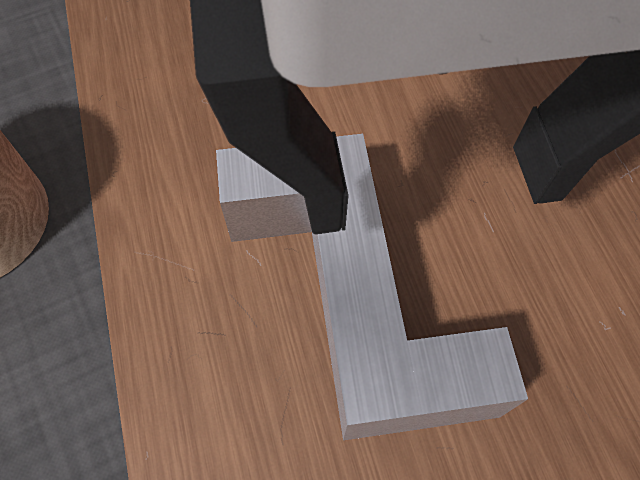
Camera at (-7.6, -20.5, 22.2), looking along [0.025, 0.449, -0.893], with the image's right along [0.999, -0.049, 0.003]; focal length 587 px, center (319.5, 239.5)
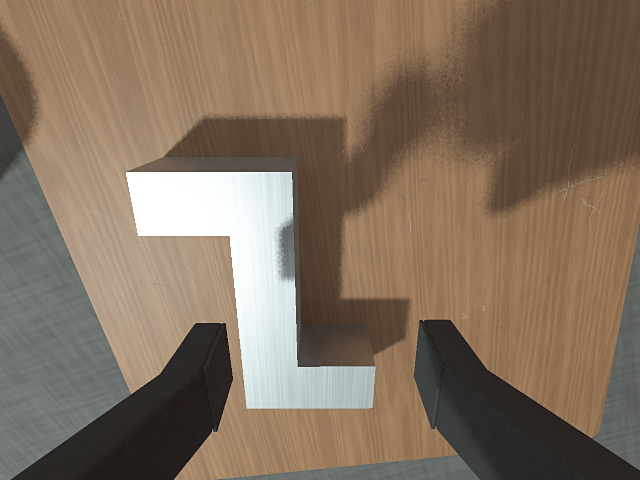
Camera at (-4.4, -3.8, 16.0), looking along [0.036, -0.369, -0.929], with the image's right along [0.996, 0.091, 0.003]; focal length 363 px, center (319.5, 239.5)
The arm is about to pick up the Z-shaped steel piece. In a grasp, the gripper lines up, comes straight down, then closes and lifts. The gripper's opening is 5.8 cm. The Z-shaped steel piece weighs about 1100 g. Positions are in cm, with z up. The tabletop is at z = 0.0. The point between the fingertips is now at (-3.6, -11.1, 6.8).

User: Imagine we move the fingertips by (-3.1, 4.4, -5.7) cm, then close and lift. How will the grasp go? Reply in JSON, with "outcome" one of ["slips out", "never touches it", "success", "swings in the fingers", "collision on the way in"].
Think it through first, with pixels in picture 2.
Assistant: Open fingertips: (184, 168) and (326, 166)
Their height above the table: 1.0 cm
Way in: a finger hits the Z-shaped steel piece at (166, 208).
Answer: {"outcome": "collision on the way in"}
